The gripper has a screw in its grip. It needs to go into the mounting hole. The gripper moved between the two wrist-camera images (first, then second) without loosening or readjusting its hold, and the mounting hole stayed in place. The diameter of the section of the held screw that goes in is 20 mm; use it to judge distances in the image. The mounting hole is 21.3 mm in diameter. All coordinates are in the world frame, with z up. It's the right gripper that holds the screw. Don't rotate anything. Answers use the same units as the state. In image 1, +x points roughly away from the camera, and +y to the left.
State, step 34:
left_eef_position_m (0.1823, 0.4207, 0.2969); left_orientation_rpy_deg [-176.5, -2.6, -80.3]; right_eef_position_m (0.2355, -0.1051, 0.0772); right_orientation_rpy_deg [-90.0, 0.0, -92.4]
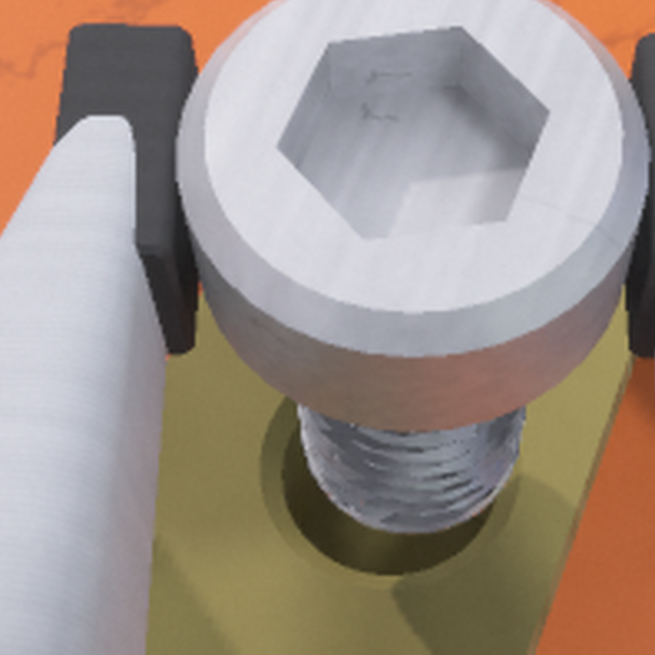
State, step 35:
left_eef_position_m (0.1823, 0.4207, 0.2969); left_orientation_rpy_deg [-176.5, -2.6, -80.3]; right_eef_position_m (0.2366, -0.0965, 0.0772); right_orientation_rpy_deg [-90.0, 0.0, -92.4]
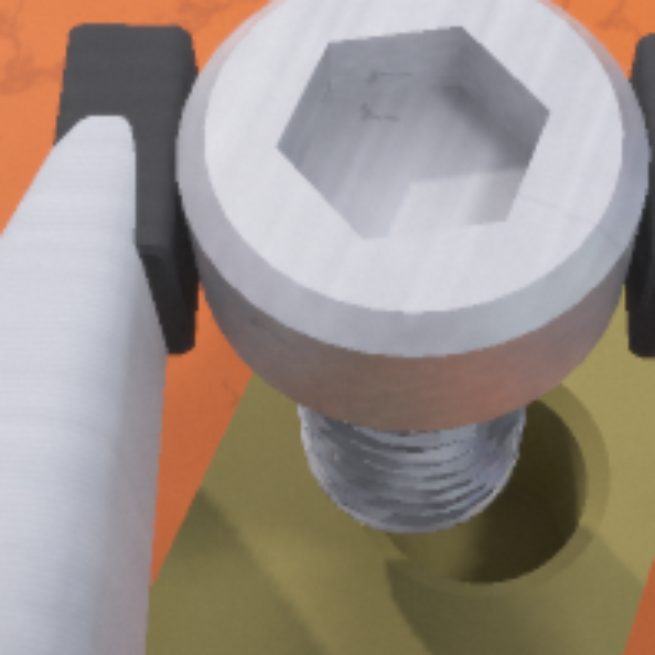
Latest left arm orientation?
[-176.5, -2.6, -80.3]

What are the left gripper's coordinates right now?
(0.1823, 0.4207, 0.2969)
